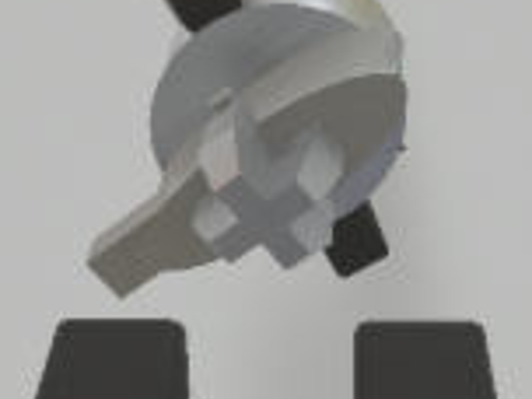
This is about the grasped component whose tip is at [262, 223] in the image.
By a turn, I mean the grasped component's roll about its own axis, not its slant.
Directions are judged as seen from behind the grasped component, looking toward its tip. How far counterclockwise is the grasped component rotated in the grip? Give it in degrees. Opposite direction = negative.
-10

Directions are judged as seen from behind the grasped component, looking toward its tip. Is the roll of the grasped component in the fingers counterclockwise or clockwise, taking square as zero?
Clockwise

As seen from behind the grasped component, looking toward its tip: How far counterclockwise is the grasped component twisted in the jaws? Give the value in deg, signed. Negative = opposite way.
-10

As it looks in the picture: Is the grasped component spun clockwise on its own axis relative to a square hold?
No
